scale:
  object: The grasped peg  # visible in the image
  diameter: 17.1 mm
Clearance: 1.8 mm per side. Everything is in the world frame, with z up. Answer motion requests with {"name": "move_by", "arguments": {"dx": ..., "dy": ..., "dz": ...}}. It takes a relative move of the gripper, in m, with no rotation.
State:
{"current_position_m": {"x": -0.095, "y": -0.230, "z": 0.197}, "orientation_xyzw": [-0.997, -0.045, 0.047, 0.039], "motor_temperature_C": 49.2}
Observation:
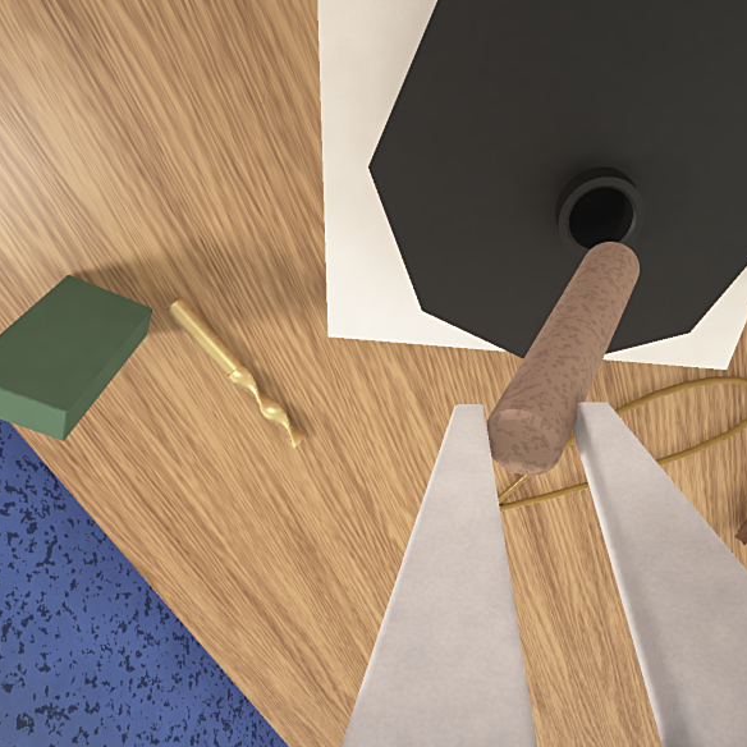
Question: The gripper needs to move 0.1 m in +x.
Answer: {"name": "move_by", "arguments": {"dx": 0.100, "dy": 0.000, "dz": 0.000}}
